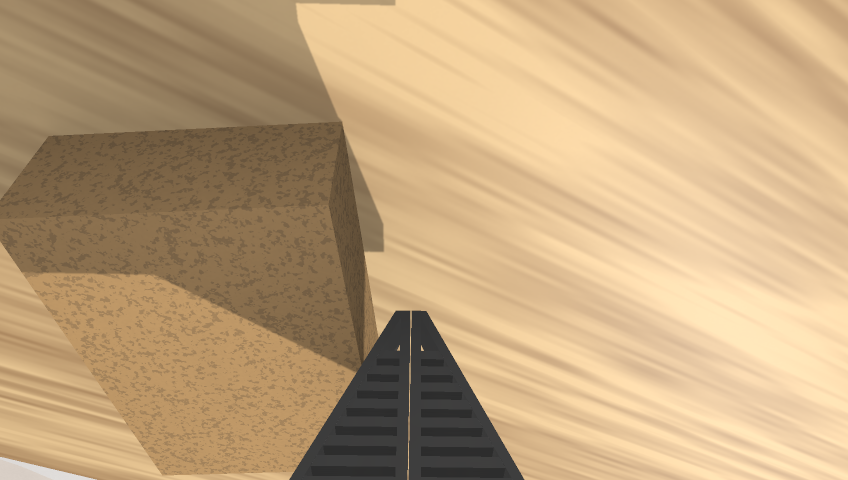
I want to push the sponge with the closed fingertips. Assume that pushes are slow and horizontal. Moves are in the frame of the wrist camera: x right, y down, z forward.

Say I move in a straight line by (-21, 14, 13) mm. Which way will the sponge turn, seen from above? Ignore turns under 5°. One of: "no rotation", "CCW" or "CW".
CW

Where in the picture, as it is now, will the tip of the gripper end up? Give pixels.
(327, 371)

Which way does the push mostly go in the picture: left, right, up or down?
left

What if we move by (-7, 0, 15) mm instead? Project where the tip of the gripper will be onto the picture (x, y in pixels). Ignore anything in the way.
(385, 315)
